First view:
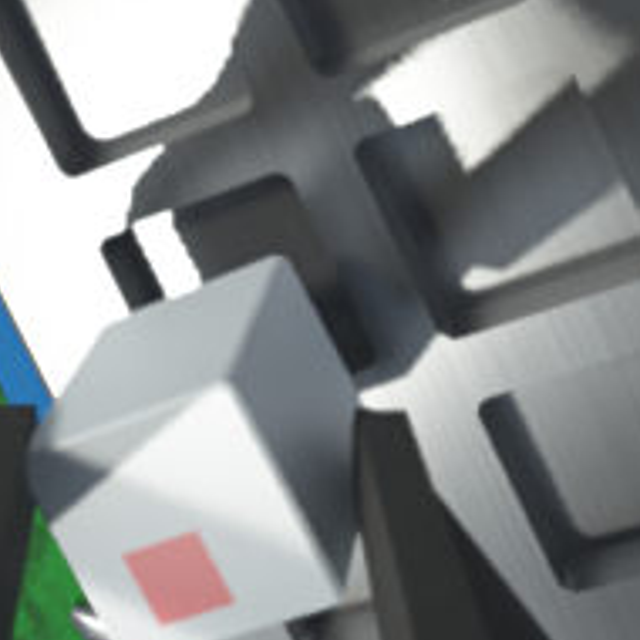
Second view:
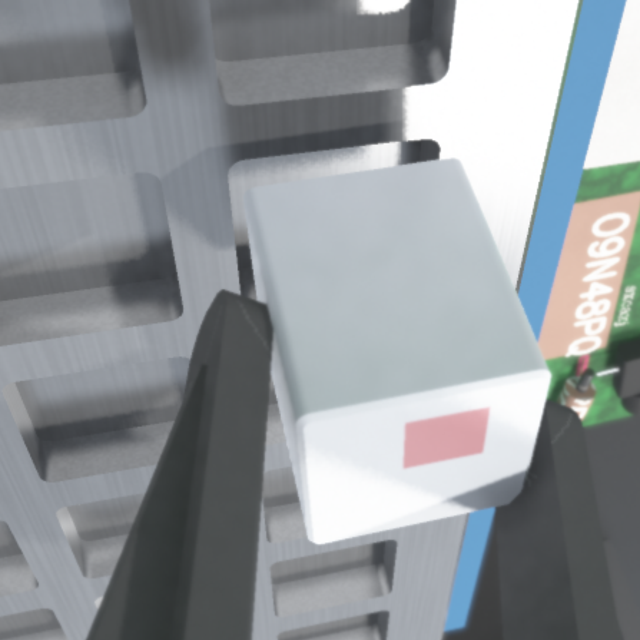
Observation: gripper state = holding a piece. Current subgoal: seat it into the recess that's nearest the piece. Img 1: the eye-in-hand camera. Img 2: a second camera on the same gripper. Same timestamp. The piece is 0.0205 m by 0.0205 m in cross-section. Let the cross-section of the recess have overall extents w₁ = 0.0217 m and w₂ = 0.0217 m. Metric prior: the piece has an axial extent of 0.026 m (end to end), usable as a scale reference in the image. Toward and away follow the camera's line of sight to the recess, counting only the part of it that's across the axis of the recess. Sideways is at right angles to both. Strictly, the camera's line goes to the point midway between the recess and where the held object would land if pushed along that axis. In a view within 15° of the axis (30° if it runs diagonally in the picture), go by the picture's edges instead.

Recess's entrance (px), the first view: (234, 301)
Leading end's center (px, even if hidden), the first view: (238, 382)
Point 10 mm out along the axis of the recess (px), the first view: (213, 346)
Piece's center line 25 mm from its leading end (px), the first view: (178, 524)
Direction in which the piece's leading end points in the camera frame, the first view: [0.28, -0.24, 0.93]
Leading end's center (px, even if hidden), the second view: (355, 248)
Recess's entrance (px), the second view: (336, 228)
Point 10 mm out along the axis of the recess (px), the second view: (356, 297)
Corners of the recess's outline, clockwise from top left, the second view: (226, 162), (442, 136), (426, 283), (242, 310)
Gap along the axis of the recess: 7.8 mm
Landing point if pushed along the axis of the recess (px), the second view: (338, 194)
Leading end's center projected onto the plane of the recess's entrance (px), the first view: (253, 345)

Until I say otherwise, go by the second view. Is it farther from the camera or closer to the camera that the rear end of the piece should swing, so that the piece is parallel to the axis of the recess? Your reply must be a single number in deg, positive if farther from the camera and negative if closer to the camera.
0

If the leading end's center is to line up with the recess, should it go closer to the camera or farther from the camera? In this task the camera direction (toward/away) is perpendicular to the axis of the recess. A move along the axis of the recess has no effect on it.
Farther

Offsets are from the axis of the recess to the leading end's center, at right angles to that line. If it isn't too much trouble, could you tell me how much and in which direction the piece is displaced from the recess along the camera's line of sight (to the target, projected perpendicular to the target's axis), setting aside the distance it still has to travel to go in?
4.7 mm toward the camera

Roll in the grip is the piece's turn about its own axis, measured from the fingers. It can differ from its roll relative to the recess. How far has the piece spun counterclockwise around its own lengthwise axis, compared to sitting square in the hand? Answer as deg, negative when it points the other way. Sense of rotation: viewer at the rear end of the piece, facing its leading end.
28

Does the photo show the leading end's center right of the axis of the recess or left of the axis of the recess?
Right

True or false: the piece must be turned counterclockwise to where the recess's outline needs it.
False

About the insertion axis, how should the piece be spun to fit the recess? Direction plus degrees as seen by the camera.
CW 2°
